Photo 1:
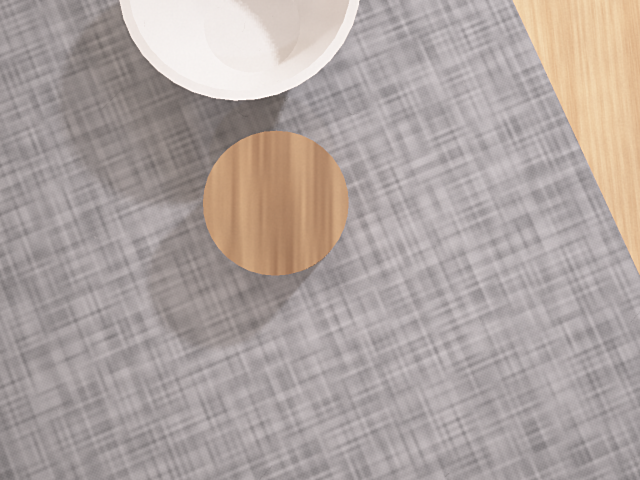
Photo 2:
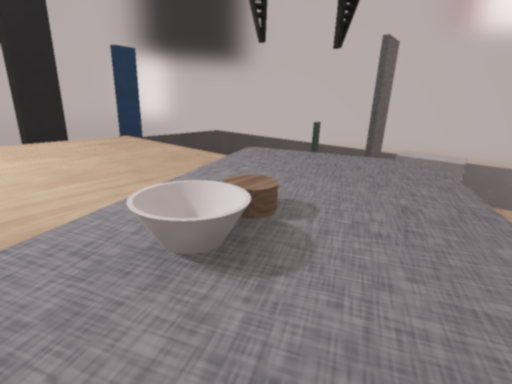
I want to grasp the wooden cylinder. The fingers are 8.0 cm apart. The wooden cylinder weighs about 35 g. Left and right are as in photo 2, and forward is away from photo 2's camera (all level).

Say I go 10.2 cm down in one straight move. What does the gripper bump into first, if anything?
Nothing
